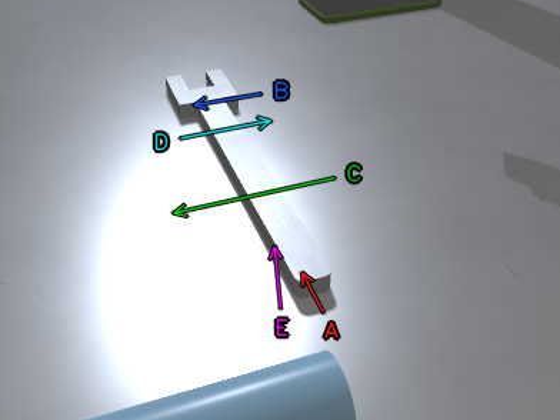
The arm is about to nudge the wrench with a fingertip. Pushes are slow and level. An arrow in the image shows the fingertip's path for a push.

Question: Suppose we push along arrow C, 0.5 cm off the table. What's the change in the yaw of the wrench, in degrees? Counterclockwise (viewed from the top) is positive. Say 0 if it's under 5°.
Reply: -33
